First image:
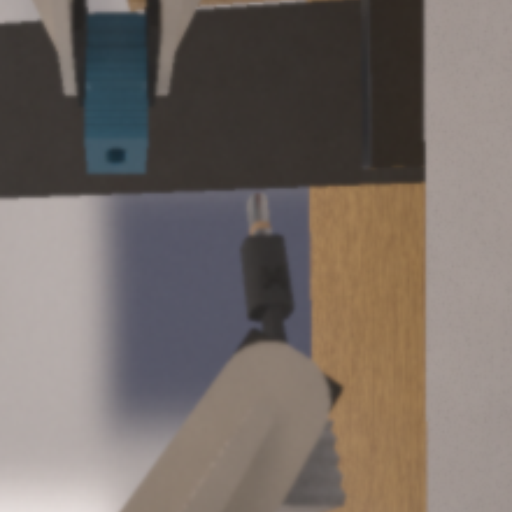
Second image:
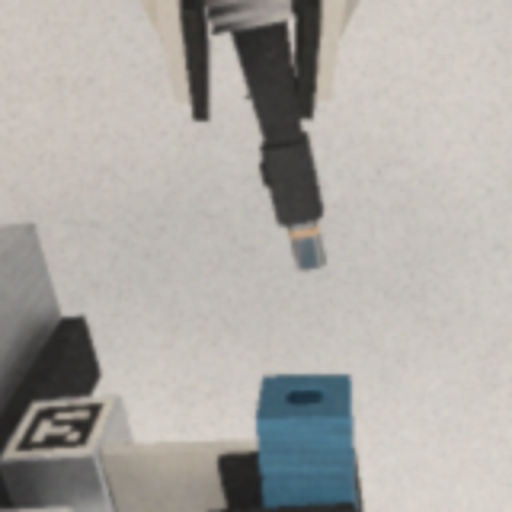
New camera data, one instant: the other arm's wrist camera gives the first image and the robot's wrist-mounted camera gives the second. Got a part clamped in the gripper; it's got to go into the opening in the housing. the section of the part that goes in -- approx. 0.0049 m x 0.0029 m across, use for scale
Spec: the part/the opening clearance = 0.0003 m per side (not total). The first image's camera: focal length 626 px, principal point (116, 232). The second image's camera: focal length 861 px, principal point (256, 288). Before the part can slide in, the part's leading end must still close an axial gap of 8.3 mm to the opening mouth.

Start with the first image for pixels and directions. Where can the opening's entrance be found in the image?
(116, 156)

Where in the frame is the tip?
(256, 200)

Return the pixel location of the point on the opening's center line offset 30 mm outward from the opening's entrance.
(116, 325)

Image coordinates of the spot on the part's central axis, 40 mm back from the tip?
(287, 443)

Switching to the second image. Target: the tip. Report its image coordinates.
(311, 265)

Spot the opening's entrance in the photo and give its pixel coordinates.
(304, 395)

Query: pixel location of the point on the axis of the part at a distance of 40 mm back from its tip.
(254, 7)

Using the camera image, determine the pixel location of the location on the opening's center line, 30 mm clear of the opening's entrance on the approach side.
(289, 189)

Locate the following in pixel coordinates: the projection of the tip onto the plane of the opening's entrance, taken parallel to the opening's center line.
(314, 311)

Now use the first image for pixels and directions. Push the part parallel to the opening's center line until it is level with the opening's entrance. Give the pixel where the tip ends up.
(252, 157)

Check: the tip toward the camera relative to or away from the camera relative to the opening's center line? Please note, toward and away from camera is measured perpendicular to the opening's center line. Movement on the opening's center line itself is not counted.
Away

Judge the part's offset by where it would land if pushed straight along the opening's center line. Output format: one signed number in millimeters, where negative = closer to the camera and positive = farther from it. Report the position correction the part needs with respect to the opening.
-3.3

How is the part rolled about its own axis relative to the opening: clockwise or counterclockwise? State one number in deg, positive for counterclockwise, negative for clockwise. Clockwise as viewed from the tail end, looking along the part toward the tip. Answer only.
-2

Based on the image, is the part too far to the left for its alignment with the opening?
No

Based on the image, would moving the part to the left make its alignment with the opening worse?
No

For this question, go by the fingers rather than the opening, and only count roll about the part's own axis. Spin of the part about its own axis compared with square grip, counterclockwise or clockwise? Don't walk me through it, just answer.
Clockwise

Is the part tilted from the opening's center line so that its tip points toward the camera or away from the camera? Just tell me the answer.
Away

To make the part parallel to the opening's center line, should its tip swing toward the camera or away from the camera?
Toward

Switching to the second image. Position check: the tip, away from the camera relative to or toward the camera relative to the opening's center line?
Away
